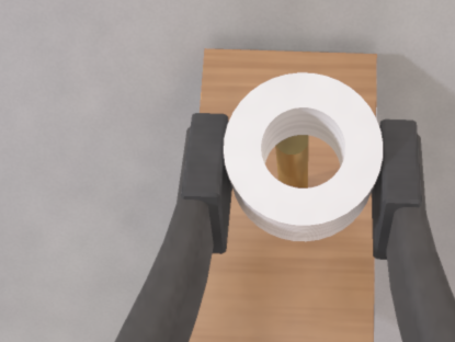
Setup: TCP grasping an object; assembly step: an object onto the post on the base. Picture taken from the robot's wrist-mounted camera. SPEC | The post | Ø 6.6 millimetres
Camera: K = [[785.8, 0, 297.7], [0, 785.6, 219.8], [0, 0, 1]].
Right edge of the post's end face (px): (308, 138)
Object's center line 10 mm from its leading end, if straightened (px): (302, 151)
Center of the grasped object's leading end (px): (302, 171)
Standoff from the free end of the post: 2.9 mm
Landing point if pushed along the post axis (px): (302, 176)
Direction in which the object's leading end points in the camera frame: [0.00, 0.21, 0.98]

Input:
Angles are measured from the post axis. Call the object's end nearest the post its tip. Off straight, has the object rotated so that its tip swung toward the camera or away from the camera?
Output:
Away from the camera

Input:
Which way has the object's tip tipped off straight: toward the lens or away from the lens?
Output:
Away from the lens, by 4°.

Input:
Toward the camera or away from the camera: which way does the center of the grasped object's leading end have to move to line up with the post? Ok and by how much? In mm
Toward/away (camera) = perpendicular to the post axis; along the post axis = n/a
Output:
Away, 7.7 mm

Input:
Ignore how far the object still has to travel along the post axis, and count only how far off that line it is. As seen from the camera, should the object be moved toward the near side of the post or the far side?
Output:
far
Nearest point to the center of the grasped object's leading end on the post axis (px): (291, 132)

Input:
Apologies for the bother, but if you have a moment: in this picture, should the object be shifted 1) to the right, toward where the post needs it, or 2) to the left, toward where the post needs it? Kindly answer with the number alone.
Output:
2
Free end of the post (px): (291, 138)
